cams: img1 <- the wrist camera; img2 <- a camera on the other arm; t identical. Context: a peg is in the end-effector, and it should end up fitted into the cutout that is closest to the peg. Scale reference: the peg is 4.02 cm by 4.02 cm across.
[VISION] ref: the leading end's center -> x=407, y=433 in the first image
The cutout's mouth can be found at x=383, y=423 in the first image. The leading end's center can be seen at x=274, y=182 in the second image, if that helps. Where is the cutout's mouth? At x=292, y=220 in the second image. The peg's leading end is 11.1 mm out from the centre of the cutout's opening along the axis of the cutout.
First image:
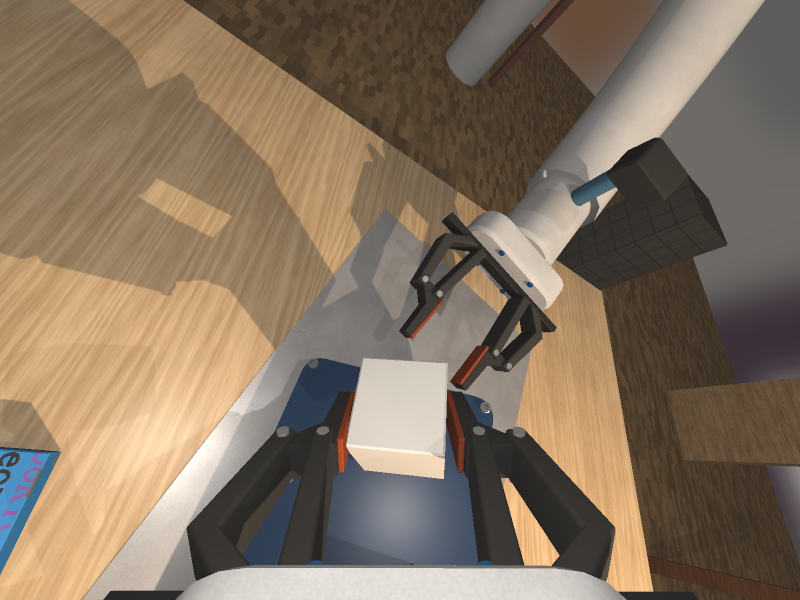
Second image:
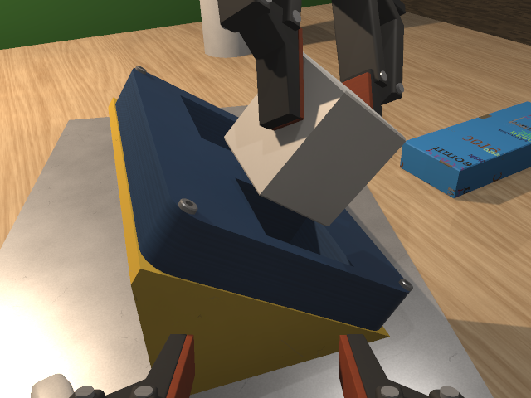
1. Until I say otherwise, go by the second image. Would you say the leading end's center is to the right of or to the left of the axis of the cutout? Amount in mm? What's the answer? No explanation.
15.0 mm left
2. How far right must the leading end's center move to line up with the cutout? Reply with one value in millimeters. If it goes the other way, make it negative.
15.0
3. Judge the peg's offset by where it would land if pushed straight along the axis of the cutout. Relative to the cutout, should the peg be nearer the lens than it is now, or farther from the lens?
Farther
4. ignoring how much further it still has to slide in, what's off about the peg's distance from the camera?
it's too close
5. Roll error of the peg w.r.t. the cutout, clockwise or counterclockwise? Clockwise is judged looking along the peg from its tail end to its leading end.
counterclockwise
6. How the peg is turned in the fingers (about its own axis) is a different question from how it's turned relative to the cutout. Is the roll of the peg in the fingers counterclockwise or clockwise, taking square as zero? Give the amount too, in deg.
7 degrees clockwise
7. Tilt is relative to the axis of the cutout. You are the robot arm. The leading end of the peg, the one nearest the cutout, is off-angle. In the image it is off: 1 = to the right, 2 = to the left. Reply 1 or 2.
2
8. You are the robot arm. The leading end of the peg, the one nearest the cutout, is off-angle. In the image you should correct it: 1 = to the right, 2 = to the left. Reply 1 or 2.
1
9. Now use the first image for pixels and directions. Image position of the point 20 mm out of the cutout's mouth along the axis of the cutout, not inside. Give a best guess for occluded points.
x=381, y=414
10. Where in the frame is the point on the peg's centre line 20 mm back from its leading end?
x=404, y=421
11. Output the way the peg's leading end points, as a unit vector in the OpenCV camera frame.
[0.09, 0.61, 0.78]
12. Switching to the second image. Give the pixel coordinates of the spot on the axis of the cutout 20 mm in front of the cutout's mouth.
x=318, y=183
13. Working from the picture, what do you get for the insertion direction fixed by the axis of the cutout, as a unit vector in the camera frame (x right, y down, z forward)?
[-0.52, 0.80, 0.30]
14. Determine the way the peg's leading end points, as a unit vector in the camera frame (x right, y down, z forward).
[-0.61, 0.73, 0.29]
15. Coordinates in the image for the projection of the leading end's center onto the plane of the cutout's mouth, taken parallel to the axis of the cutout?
x=260, y=204
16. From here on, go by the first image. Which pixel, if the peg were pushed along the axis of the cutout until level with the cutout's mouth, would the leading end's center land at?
x=407, y=437
